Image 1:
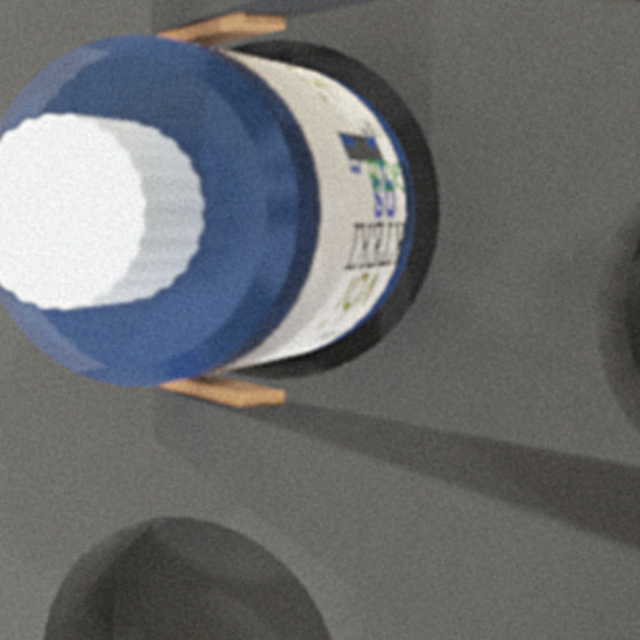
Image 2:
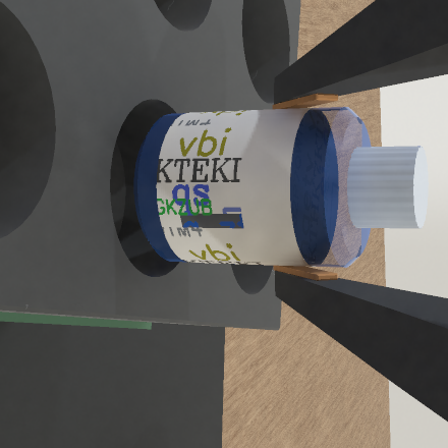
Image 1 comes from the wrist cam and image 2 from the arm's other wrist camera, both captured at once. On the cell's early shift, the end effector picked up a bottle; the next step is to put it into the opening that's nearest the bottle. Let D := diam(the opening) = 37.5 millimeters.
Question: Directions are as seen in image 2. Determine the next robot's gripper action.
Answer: It's lined up and straight, so guide it straight in.
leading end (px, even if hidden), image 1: (282, 211)
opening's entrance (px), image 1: (273, 210)
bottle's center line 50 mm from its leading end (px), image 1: (72, 211)
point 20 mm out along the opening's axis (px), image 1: (204, 211)
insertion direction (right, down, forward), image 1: [0.41, -0.07, 0.91]
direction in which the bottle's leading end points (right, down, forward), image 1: [0.41, -0.07, 0.91]
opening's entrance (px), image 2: (158, 188)
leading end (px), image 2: (167, 188)
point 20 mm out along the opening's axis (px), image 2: (245, 188)
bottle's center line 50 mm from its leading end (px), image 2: (406, 187)
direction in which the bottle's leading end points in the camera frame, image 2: [-0.93, -0.02, 0.35]
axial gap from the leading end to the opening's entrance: 3.2 mm
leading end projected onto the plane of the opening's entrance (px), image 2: (153, 188)
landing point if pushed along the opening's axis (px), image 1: (292, 211)
